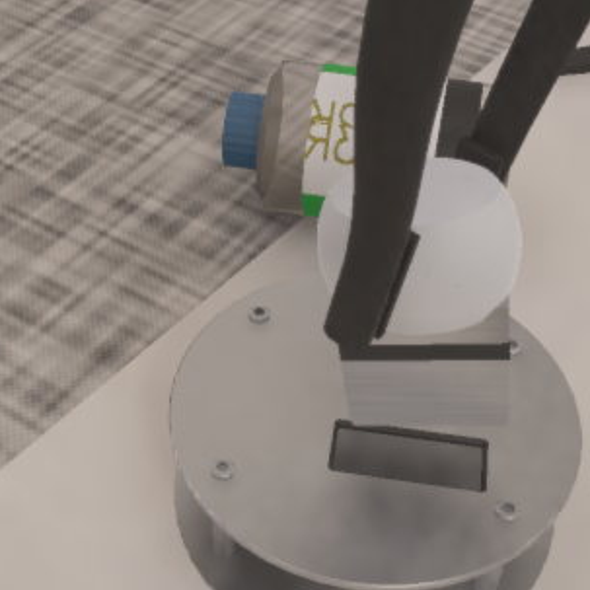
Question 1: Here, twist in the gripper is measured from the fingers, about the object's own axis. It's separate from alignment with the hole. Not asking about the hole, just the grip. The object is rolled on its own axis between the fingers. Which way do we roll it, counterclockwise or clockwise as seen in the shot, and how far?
Clockwise, 29°
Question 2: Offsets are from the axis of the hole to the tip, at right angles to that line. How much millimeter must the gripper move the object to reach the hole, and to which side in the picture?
2.3 mm to the left
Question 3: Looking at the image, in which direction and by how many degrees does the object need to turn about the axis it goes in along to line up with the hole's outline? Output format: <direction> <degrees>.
clockwise 2
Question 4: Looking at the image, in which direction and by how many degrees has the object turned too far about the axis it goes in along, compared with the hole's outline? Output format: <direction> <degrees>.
counterclockwise 2
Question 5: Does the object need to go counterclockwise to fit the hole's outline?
No
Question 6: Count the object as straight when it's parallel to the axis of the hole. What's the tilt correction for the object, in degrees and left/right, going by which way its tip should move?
10° left
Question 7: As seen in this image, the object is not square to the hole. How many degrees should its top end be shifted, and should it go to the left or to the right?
10 degrees, to the right
